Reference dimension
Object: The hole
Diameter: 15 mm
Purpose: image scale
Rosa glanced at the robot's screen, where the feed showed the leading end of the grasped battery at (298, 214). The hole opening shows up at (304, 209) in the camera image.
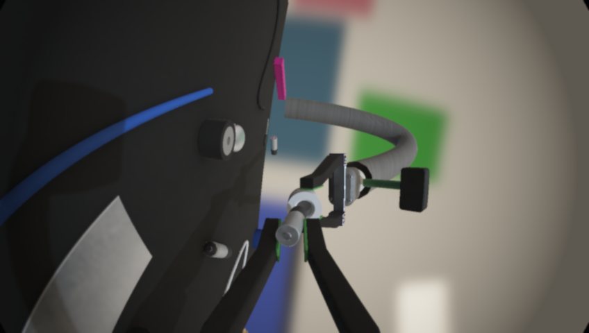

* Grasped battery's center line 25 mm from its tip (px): (293, 223)
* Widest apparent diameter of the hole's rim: 17 px
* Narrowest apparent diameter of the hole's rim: 17 px
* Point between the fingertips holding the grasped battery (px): (292, 225)
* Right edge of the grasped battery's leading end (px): (307, 214)
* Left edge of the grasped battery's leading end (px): (289, 213)
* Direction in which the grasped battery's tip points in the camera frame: [0.15, -0.04, 0.99]
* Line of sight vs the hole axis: 15 degrees

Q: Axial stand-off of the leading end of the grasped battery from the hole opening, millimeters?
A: Can't tell exactly from nearly end-on: roughly 2 to 21 mm. A side view would settle it.
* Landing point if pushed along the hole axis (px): (298, 211)
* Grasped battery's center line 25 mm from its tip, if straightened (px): (298, 223)

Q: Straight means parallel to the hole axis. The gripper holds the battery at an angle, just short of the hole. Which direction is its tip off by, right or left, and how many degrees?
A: Right, 8 degrees

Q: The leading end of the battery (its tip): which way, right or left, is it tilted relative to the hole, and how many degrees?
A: Right, 8°
